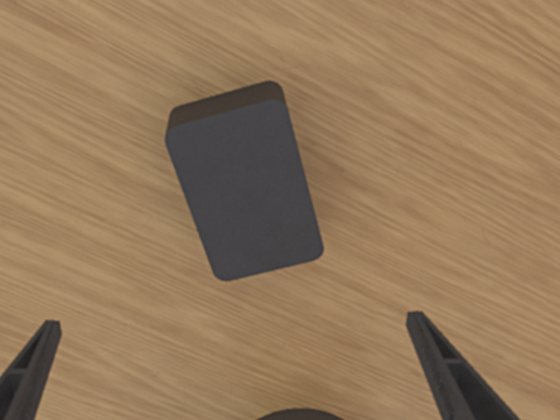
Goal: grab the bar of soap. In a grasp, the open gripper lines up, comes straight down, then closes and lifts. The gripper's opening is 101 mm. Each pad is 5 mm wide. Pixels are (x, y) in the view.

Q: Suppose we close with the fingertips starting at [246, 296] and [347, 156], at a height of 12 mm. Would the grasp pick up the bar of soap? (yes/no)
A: no
